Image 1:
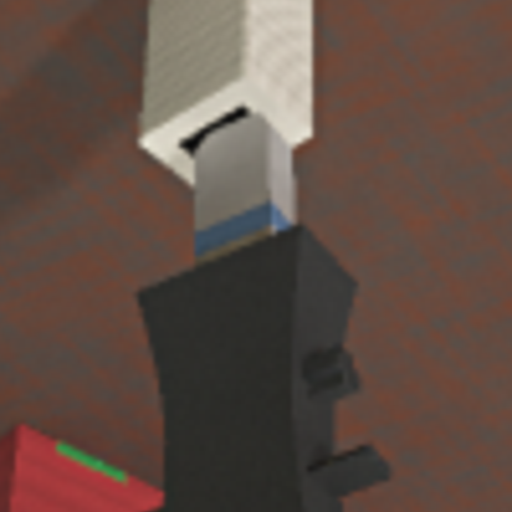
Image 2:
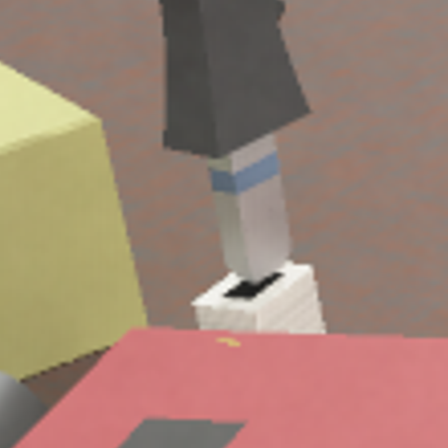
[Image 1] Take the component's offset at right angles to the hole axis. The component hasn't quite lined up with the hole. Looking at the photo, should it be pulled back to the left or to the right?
It should be pulled back to the left.

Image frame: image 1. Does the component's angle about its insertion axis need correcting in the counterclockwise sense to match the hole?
Yes.

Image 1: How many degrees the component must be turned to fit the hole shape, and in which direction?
9° counterclockwise

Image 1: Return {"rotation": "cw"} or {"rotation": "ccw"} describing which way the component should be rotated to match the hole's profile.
{"rotation": "ccw"}

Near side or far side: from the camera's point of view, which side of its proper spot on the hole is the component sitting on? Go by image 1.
Near side

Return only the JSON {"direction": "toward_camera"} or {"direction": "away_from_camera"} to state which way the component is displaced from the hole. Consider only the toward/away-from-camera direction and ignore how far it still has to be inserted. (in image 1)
{"direction": "toward_camera"}

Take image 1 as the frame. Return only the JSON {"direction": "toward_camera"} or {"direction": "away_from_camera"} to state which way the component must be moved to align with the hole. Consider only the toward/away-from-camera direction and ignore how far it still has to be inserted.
{"direction": "away_from_camera"}

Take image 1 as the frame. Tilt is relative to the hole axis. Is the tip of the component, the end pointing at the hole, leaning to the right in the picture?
No
